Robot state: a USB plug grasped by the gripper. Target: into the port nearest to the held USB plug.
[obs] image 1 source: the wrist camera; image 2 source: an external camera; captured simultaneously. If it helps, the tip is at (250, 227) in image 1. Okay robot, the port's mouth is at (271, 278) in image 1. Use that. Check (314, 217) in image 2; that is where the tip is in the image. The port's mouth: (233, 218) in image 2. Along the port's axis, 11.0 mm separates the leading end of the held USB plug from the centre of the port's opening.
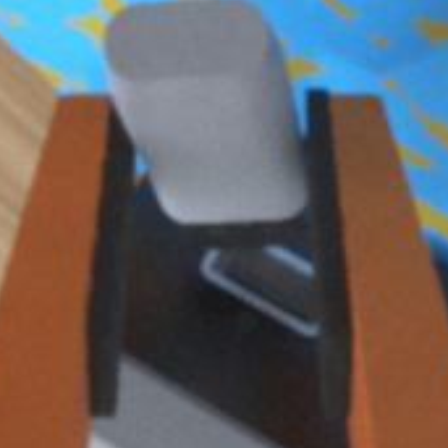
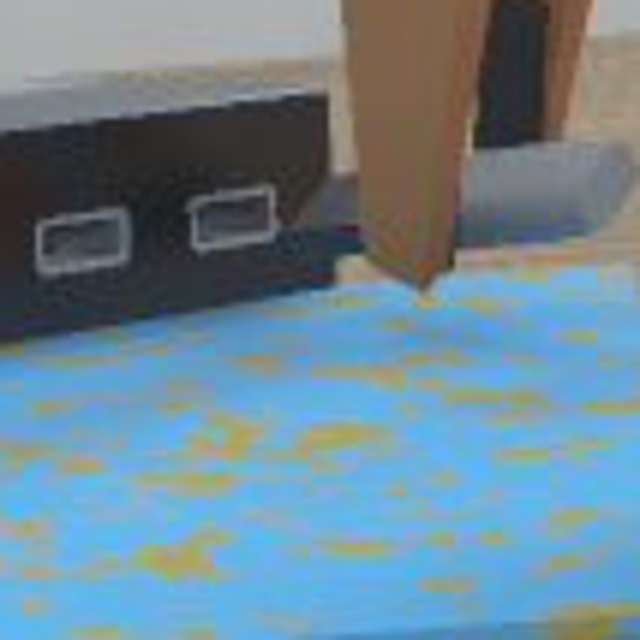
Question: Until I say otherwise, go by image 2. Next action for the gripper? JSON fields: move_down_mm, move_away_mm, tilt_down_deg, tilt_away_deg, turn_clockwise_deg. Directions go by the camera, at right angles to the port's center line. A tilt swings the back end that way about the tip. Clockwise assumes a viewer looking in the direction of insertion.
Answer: {"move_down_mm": 0.4, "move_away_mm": -3.0, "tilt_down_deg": 6, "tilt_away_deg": -6, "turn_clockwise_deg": 29}
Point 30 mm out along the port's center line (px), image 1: (288, 170)
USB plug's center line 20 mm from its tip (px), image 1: (225, 153)
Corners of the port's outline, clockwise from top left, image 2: (194, 204), (269, 193), (271, 232), (196, 244)
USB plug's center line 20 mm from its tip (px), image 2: (445, 203)
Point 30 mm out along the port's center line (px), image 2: (407, 223)
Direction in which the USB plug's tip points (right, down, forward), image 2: [-0.83, 0.17, 0.53]
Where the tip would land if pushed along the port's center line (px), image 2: (251, 216)
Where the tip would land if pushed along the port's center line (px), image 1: (246, 263)
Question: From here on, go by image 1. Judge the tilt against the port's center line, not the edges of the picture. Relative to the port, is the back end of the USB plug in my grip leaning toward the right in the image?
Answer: No
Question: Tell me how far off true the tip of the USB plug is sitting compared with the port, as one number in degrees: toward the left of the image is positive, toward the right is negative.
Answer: -9°
